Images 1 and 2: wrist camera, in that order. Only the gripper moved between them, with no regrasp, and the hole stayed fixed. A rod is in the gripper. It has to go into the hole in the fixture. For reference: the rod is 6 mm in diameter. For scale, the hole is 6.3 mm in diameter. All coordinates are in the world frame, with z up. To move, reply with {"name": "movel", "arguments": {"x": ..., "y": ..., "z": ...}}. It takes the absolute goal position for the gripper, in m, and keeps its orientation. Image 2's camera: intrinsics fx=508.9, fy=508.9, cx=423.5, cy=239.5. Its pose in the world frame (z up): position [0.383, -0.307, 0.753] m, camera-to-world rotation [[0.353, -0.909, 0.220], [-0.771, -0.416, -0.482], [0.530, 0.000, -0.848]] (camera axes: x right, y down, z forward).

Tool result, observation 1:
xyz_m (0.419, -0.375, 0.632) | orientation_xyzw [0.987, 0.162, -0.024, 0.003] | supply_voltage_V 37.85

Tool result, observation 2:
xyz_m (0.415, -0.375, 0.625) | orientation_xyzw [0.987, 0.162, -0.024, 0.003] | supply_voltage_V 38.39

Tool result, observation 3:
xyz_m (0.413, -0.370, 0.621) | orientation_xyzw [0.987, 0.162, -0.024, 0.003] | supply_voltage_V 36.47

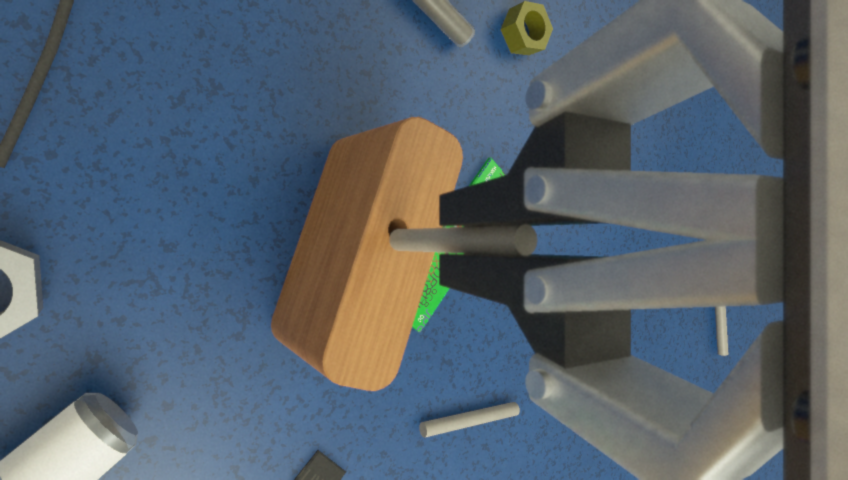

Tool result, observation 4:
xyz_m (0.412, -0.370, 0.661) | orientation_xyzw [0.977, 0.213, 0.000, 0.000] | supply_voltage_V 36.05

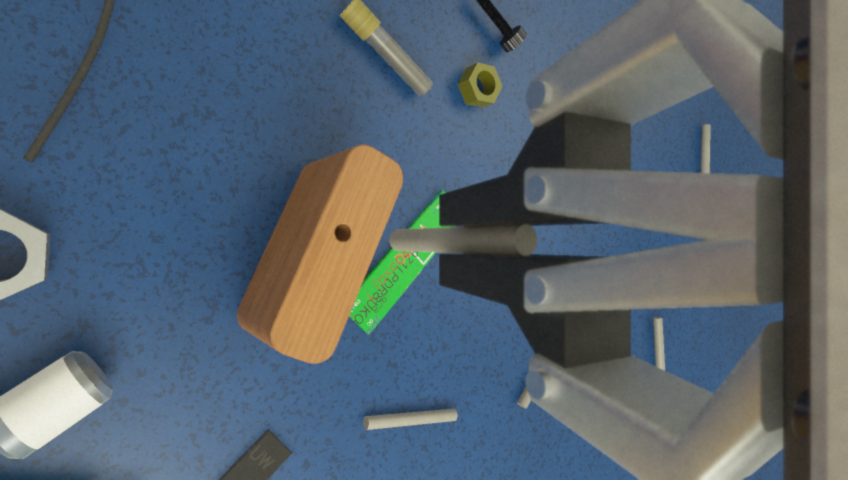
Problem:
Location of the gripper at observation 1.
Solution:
(0.419, -0.375, 0.632)

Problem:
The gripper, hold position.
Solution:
{"name": "movel", "arguments": {"x": 0.412, "y": -0.370, "z": 0.661}}

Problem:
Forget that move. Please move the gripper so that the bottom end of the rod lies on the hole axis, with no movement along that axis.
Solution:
{"name": "movel", "arguments": {"x": 0.415, "y": -0.371, "z": 0.661}}

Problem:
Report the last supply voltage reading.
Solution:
36.05 V
